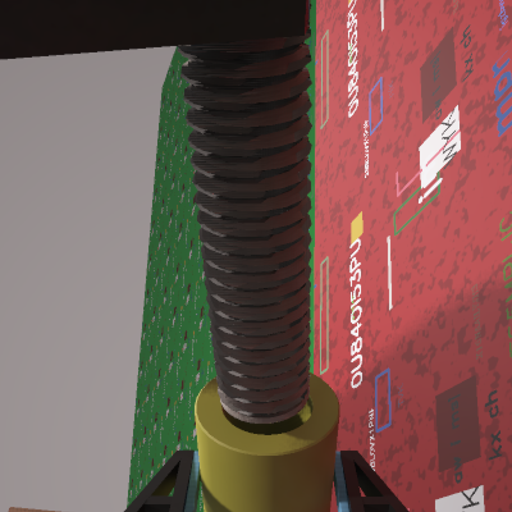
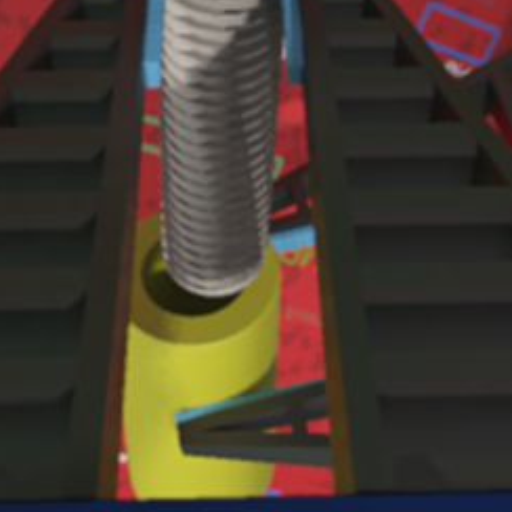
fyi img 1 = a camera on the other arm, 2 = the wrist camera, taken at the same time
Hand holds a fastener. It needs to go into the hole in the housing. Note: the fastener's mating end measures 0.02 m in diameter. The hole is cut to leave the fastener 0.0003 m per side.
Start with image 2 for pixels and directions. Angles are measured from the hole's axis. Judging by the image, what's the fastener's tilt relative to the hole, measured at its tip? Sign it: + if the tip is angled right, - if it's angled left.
-2°

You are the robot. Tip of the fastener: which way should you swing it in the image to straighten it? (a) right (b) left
a

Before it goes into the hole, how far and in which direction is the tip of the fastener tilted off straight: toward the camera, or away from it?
2° away from the camera

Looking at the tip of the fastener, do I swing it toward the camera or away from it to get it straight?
Toward

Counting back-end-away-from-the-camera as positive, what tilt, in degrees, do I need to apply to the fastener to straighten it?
2 degrees

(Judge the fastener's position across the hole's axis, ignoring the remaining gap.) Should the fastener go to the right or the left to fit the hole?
It should go to the left.
